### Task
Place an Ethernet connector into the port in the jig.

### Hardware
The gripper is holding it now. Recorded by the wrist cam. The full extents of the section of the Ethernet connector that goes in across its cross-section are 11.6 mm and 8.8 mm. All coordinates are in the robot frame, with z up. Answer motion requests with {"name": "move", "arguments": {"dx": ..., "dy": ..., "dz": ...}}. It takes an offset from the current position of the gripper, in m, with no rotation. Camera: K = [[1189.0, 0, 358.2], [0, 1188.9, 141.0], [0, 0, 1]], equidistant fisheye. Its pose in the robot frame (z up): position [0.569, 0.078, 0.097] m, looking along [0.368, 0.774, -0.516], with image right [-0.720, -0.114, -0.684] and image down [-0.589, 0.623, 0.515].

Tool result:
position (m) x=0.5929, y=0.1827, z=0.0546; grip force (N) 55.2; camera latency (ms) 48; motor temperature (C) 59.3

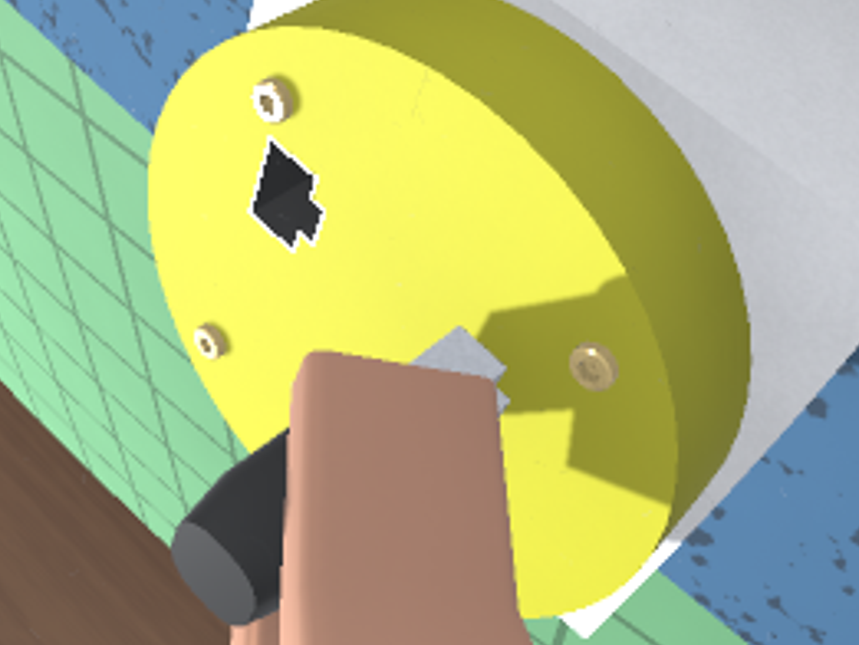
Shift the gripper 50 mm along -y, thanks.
{"name": "move", "arguments": {"dx": 0.0000, "dy": -0.0500, "dz": 0.0000}}
